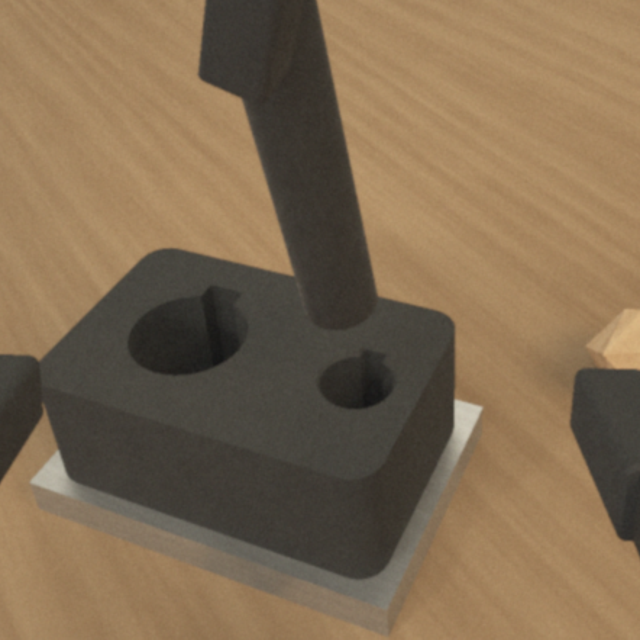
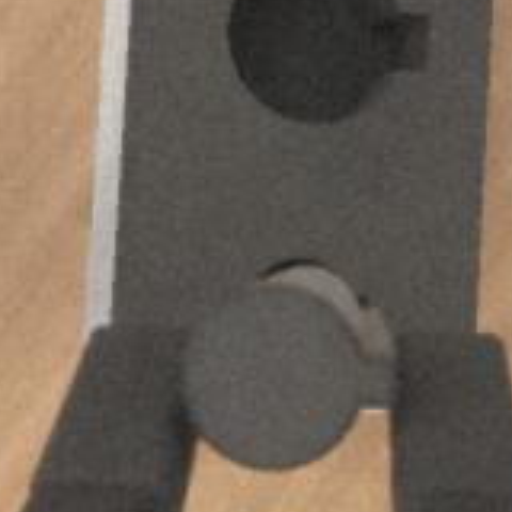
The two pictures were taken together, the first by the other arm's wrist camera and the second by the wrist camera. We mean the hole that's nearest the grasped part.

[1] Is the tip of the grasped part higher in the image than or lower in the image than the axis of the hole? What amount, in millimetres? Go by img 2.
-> 0.3 mm higher
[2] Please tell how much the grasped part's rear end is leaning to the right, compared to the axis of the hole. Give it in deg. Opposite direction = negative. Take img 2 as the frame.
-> -13
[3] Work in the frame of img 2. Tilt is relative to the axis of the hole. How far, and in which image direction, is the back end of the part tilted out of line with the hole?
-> 13° to the left
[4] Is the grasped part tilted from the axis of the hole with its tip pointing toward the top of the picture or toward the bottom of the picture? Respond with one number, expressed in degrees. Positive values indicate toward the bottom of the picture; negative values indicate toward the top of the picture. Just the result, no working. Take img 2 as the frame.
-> +1
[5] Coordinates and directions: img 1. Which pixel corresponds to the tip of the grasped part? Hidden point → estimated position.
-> (341, 302)
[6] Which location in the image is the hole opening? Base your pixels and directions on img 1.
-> (356, 380)
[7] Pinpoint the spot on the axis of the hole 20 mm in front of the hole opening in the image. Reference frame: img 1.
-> (351, 303)
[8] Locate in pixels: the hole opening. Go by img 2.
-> (301, 312)
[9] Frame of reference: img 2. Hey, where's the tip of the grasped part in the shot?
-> (306, 320)
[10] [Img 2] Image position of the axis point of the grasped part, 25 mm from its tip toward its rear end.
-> (299, 332)
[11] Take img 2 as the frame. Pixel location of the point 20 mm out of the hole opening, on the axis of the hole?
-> (330, 321)
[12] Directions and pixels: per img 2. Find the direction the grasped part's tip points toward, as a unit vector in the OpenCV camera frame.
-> [-0.02, 0.06, 1.00]
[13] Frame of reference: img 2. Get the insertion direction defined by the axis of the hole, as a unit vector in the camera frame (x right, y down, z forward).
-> [-0.24, 0.04, 0.97]
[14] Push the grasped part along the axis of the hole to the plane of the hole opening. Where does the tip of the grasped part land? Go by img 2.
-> (274, 310)
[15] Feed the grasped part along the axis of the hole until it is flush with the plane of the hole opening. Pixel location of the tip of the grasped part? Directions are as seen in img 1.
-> (348, 392)
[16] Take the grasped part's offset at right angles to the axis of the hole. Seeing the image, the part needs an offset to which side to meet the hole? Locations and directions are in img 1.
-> The right
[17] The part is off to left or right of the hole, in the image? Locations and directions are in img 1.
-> Left
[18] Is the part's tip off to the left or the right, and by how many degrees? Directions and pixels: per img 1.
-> The right, 6°
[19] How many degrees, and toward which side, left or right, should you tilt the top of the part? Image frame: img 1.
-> 6 degrees, right
